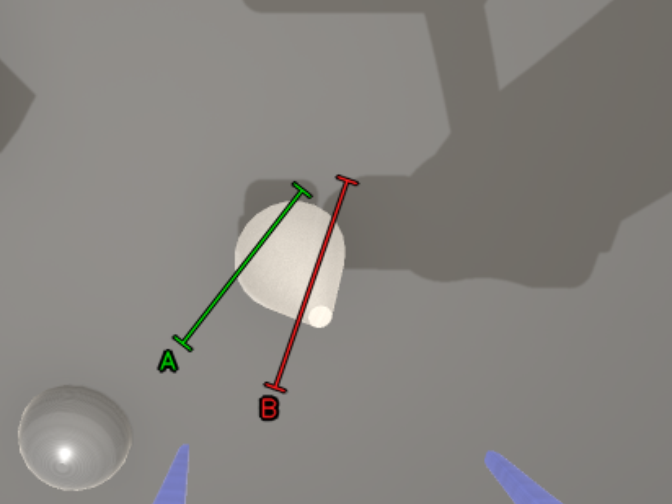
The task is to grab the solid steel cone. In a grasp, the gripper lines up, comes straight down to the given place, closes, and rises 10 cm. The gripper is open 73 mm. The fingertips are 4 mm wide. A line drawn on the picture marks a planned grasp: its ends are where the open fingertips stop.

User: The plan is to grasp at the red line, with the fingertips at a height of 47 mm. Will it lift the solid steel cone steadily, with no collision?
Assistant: Yes.
